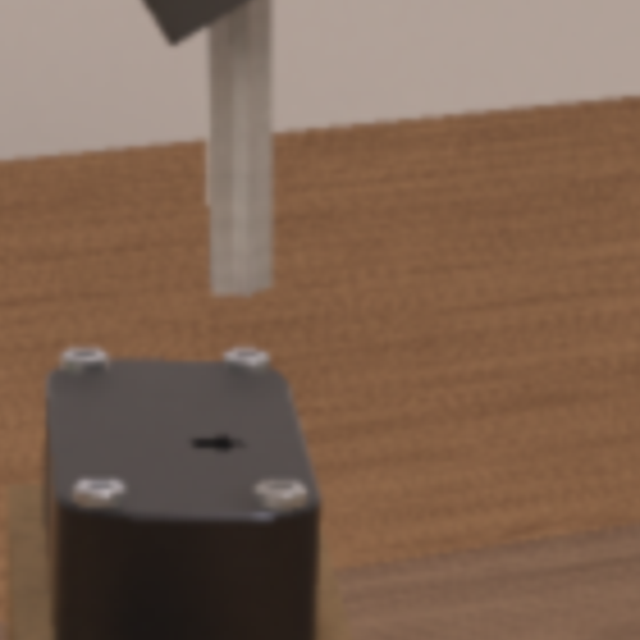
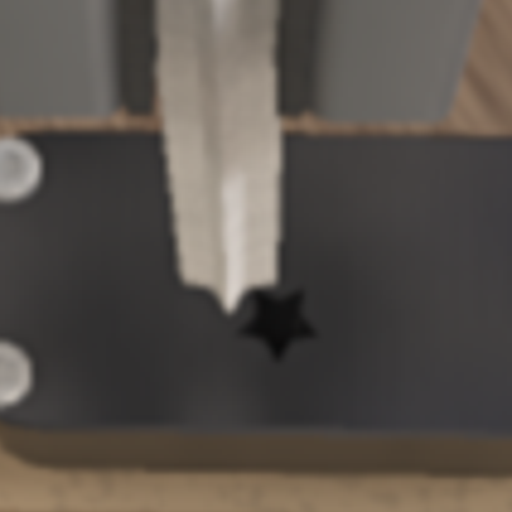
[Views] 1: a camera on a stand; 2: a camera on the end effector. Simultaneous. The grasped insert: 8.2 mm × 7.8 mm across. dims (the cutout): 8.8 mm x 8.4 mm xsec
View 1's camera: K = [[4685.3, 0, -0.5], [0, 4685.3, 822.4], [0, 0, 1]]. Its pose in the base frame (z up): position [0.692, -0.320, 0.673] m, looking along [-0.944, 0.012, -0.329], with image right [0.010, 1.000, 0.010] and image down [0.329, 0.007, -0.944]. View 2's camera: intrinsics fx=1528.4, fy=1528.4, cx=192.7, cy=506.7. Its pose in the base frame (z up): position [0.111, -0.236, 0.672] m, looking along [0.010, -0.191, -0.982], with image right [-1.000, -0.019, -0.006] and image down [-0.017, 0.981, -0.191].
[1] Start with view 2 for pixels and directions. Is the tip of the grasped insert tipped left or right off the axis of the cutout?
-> Right
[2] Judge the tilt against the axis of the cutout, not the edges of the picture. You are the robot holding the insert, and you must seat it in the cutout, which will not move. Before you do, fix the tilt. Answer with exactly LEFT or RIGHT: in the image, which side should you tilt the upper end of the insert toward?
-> RIGHT
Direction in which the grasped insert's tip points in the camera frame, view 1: [0.02, 0.93, 0.36]
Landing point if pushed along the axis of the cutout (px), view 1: (233, 454)
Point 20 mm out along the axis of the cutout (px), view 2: (288, 253)
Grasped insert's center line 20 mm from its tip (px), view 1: (237, 133)
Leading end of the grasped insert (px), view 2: (229, 267)
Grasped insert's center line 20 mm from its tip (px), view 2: (225, 168)
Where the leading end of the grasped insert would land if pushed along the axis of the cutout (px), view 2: (225, 339)
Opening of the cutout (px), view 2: (277, 321)
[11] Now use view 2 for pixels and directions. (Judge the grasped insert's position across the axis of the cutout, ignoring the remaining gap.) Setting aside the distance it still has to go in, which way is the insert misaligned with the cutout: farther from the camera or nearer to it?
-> Nearer
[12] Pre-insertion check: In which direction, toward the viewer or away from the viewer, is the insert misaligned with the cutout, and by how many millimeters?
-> Toward the viewer, 2.4 mm
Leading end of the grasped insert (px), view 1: (238, 288)
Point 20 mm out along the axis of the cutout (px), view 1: (220, 291)
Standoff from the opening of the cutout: 21.6 mm
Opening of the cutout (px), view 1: (216, 443)
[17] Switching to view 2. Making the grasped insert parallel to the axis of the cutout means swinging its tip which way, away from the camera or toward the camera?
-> Away
